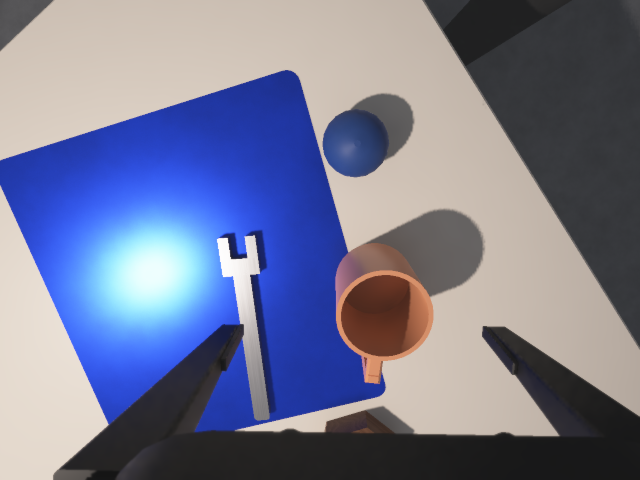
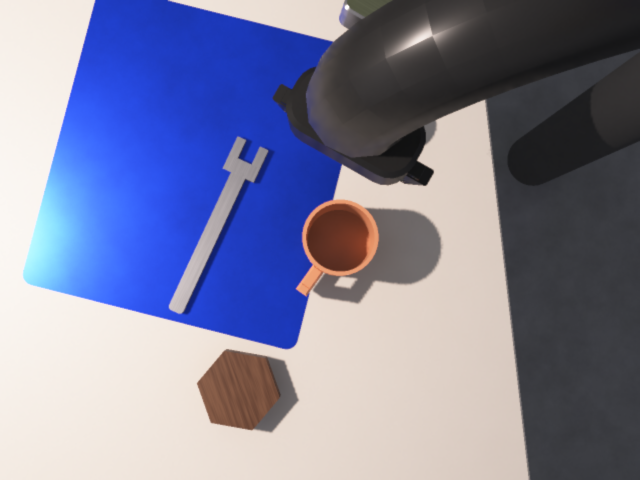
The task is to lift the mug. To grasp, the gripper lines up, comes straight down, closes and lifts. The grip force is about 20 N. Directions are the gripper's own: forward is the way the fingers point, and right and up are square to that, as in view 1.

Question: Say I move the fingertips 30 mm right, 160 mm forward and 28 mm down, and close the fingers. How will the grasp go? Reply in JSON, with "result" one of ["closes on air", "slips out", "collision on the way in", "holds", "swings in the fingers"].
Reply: {"result": "slips out"}

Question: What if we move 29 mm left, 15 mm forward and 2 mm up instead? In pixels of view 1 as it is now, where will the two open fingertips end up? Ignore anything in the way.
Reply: (181, 306) and (394, 308)

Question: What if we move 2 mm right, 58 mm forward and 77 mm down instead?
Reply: (277, 412) and (434, 415)

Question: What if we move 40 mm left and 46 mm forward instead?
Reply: (182, 285) and (361, 286)

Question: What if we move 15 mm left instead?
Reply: (202, 329) and (438, 331)

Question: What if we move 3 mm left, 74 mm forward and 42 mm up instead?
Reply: (265, 190) and (431, 189)
